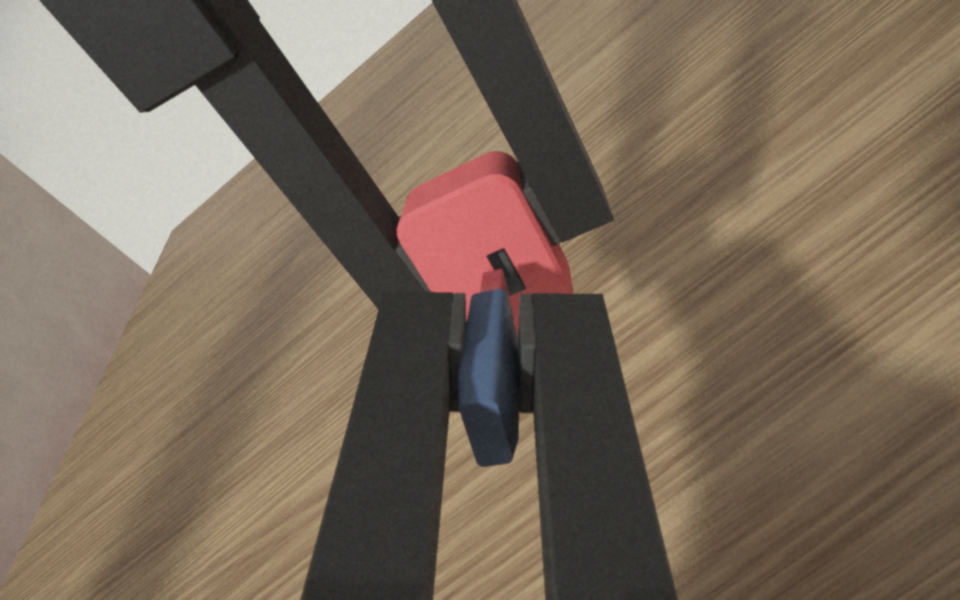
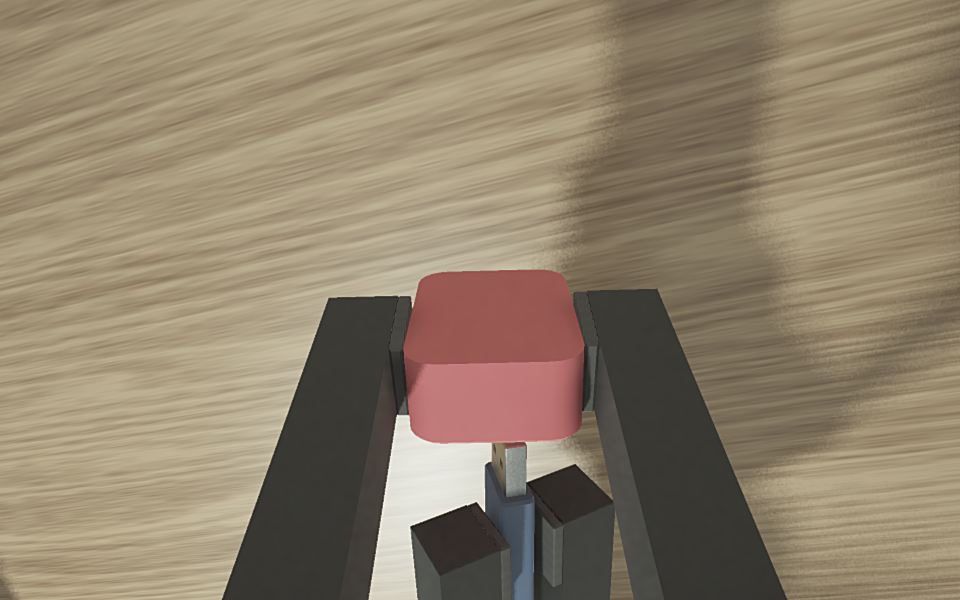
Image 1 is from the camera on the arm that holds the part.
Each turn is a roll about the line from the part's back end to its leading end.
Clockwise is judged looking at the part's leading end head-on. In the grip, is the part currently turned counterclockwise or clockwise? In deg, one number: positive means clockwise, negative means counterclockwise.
14
